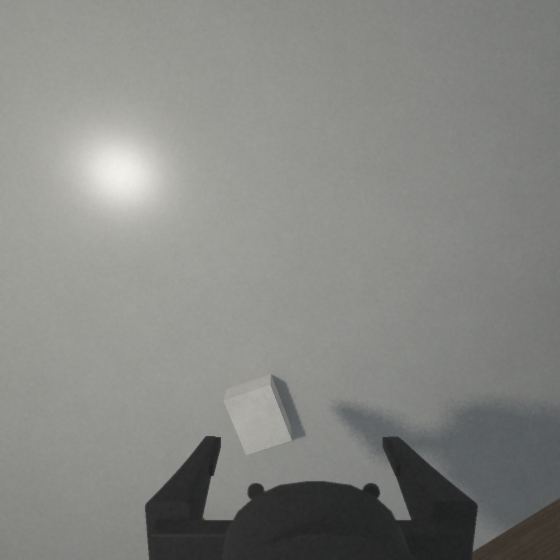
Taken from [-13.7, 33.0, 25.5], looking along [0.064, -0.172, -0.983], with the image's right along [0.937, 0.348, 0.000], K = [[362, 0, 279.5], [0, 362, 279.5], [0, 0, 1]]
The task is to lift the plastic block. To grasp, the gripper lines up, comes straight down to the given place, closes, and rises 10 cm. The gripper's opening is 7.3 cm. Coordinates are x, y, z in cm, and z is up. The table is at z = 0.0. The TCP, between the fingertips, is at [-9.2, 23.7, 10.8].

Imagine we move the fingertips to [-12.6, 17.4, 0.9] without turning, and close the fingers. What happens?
A finger hits the plastic block on the way in.

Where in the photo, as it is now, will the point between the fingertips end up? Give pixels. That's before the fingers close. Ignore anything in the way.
[221, 416]

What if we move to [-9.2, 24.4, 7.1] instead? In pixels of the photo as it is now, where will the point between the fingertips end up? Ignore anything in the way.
[301, 389]

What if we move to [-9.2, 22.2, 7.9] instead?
[288, 432]
